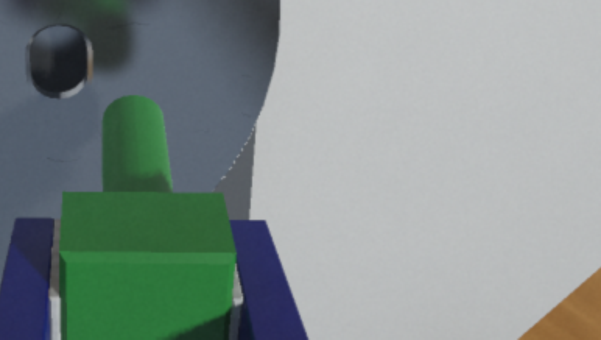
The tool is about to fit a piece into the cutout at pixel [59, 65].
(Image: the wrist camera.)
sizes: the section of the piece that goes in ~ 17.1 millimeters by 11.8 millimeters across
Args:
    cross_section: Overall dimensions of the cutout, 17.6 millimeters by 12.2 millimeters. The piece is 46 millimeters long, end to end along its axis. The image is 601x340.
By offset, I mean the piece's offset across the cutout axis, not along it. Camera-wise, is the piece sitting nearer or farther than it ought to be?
farther
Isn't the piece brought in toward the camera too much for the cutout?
No
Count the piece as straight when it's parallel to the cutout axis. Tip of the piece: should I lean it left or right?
Left.
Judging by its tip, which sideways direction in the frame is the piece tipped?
Right
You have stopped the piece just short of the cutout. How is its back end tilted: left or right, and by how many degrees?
Left, 6°
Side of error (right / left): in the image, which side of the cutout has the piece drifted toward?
Right
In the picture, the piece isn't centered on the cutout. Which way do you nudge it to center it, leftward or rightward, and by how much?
Leftward, 12.0 mm
